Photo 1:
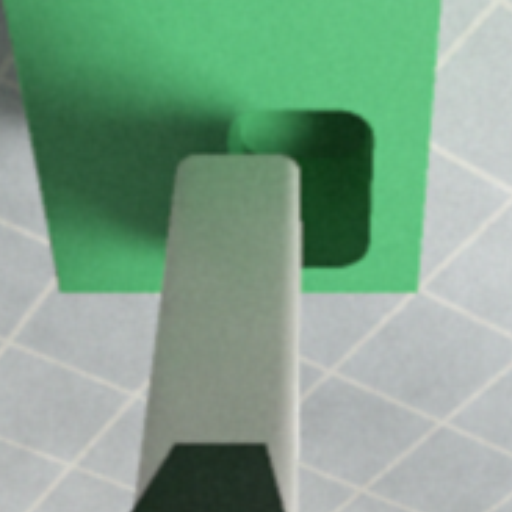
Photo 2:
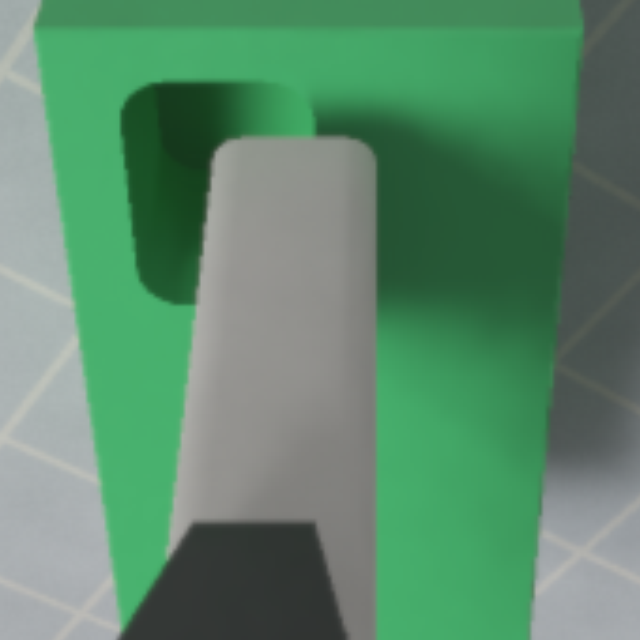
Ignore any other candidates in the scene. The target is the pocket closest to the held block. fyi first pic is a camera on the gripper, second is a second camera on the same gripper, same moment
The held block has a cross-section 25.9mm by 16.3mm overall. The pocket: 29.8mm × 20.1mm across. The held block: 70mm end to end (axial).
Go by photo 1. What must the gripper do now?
Tilt the held block's back end 2° further from the camera, pivoting on its tip. Shift the held block 8.3 mm to the right. Then push it straight in.
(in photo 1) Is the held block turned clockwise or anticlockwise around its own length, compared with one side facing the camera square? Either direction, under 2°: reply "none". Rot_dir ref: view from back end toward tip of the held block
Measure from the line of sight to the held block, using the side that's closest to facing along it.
Anticlockwise
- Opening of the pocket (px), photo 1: [301, 193]
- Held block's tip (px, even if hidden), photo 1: [240, 226]
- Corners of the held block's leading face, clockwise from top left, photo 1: [181, 155], [293, 155], [295, 291], [192, 291]
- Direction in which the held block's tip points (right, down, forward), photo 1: [0.00, -0.66, 0.75]
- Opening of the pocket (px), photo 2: [222, 199]
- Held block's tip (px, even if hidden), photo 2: [298, 233]
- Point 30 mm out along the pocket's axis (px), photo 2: [200, 391]
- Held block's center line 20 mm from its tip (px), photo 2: [290, 369]
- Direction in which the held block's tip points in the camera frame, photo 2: [0.00, -0.66, 0.75]
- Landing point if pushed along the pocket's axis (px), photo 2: [300, 196]
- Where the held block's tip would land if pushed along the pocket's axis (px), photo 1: [242, 195]
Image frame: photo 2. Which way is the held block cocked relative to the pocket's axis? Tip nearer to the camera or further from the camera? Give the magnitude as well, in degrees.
2° nearer
